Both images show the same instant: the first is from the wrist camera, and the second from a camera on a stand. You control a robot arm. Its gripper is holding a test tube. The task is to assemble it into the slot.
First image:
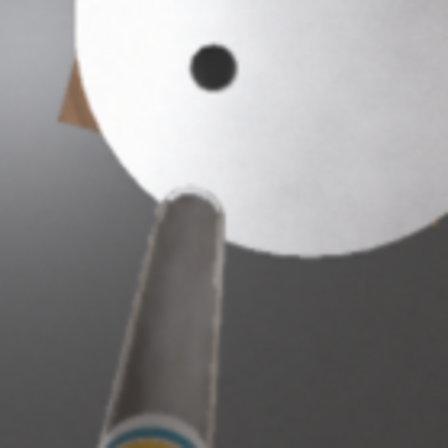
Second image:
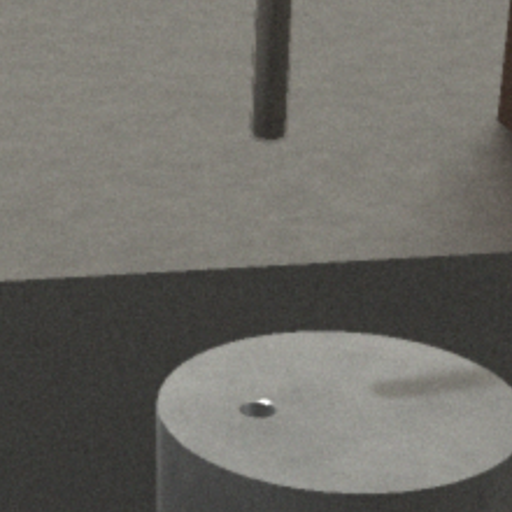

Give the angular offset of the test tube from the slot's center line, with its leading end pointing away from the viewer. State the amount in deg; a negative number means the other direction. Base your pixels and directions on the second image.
0
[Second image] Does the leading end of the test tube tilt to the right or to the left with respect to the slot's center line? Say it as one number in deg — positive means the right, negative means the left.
0
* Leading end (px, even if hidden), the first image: [190, 218]
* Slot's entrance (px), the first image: [213, 68]
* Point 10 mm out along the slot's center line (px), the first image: [211, 80]
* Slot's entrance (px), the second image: [258, 408]
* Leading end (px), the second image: [268, 138]
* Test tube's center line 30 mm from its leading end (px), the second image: [273, 23]
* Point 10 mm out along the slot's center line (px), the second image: [259, 377]
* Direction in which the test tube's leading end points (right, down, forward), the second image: [-0.02, 0.88, 0.47]
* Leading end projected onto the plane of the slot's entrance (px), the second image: [257, 408]
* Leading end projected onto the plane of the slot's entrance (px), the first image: [212, 68]
